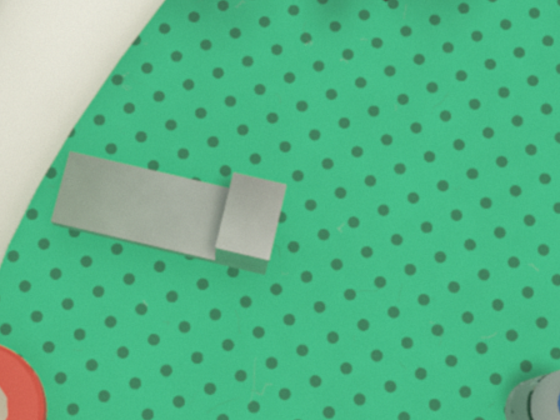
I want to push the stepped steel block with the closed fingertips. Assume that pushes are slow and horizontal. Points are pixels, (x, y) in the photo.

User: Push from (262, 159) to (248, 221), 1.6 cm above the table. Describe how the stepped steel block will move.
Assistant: It slides, and turns clockwise by about 15° (seen from above).
